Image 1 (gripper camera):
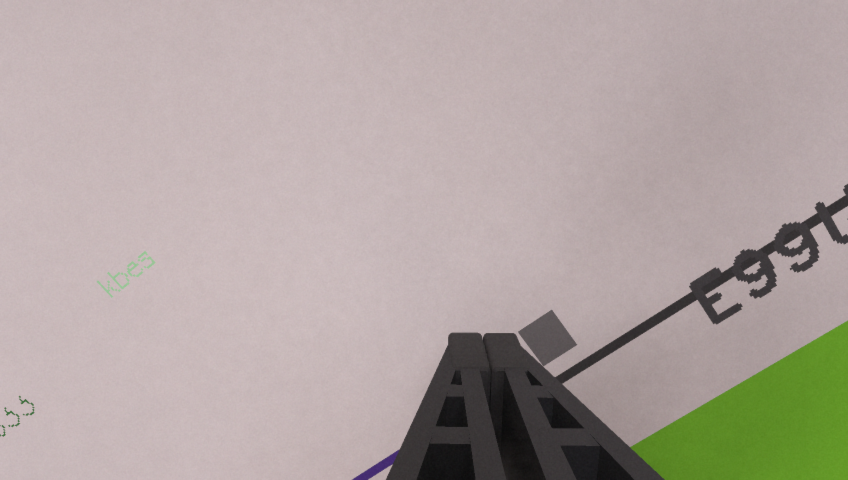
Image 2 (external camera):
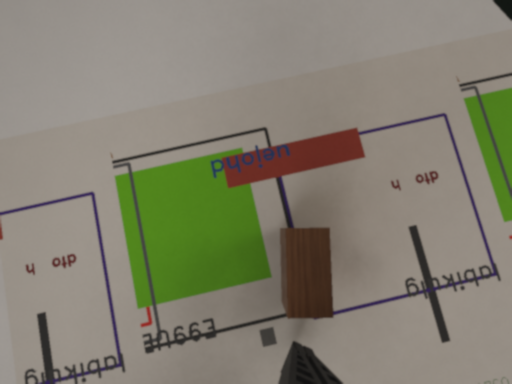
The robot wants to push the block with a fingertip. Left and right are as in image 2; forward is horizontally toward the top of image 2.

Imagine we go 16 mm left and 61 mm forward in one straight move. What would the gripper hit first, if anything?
The block
